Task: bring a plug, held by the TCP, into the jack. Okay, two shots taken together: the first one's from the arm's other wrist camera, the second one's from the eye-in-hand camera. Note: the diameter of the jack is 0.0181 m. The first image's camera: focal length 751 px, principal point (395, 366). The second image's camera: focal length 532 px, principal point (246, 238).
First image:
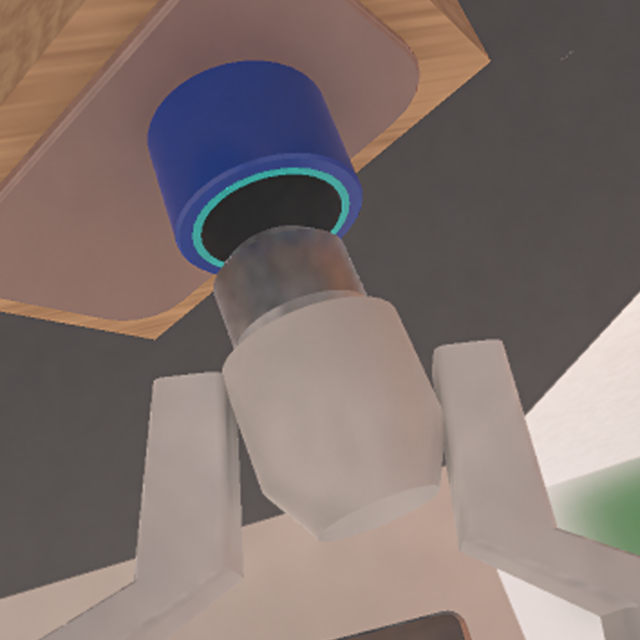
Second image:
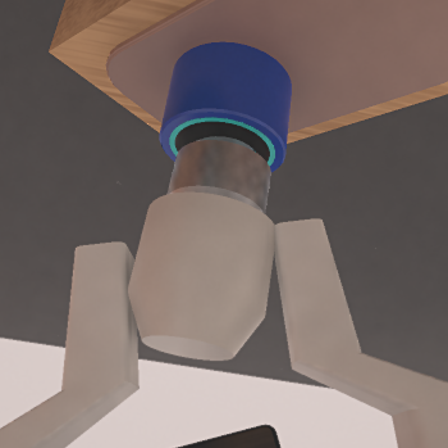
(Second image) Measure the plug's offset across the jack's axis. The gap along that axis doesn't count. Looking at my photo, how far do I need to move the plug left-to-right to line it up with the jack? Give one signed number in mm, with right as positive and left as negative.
-0.8 mm

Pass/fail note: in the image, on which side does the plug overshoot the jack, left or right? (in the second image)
Right

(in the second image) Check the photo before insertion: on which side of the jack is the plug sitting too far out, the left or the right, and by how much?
The right, 0.8 mm

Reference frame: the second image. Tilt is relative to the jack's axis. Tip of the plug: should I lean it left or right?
Left.

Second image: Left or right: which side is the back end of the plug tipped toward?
Left

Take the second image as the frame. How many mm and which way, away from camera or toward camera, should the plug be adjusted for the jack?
2.7 mm away from the camera.
